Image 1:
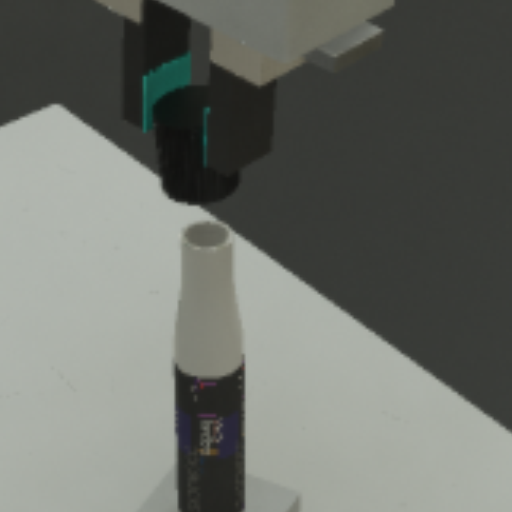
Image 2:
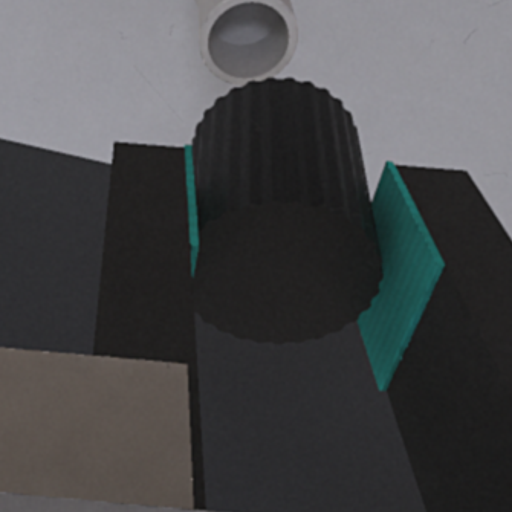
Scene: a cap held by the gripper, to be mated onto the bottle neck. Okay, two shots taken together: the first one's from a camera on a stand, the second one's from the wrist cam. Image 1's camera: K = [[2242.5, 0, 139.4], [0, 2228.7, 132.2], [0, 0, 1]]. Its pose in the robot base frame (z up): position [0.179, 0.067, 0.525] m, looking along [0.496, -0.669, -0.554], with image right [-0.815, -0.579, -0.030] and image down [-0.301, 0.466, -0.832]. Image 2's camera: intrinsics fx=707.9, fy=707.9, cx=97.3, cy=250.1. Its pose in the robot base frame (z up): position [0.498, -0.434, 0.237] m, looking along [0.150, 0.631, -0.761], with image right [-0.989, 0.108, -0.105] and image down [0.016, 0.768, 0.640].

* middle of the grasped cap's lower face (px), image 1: (200, 182)
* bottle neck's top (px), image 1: (206, 234)
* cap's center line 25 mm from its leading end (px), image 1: (192, 111)
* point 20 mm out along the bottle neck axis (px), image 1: (205, 180)
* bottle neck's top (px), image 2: (248, 41)
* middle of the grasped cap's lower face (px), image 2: (272, 149)
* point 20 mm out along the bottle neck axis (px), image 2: (255, 99)
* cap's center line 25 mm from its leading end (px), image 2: (276, 268)
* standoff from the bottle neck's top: 24 mm
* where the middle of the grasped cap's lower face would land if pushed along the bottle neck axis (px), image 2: (261, 75)
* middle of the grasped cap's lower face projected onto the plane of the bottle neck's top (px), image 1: (201, 247)

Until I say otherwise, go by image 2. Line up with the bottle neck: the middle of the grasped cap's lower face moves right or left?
left

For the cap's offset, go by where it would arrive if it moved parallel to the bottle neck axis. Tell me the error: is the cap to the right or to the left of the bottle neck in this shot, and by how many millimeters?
To the right, 1 millimeter

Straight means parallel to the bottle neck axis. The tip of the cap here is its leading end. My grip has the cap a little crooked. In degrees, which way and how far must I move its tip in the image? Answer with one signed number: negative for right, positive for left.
4°

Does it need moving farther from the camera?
No.

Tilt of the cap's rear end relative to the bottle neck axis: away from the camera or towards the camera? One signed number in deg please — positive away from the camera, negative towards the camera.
2

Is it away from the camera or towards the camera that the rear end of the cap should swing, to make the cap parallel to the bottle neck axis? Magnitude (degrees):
towards, 2°
